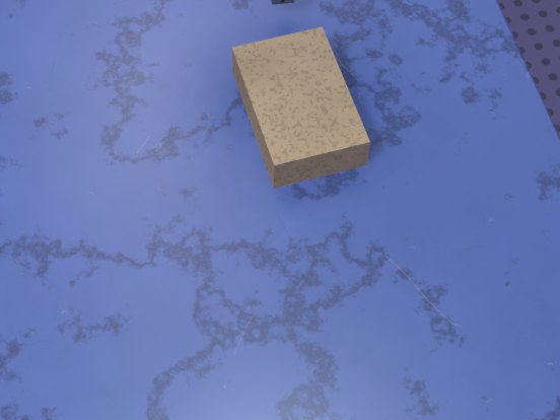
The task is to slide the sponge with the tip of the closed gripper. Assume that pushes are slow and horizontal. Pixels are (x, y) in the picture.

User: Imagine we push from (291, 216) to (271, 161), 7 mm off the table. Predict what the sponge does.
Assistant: It slides, and turns clockwise by about 10° (seen from above).
